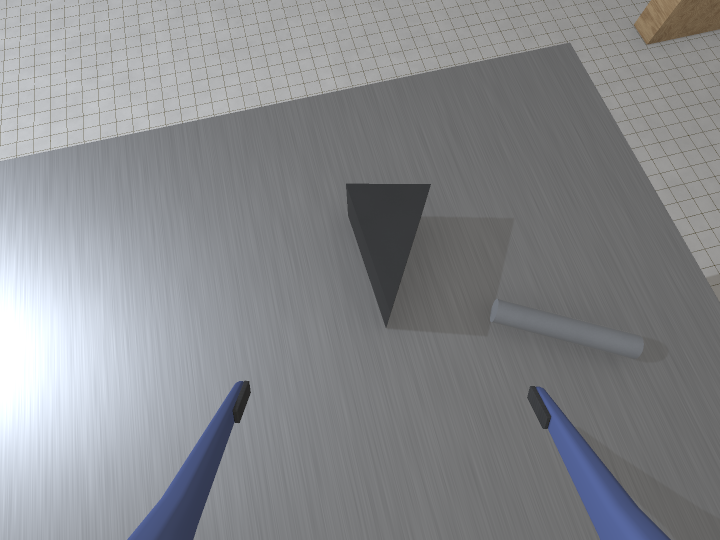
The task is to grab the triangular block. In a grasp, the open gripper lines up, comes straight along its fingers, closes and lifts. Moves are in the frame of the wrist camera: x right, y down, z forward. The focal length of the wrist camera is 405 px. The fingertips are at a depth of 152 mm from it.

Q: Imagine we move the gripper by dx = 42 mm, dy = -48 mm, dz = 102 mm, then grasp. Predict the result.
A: It's held firmly, and lifts cleanly.

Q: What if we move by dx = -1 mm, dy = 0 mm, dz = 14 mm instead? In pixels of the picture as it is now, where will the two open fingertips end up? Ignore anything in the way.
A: [256, 376] and [510, 380]

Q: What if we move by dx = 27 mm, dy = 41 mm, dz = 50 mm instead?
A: [331, 439] and [541, 443]
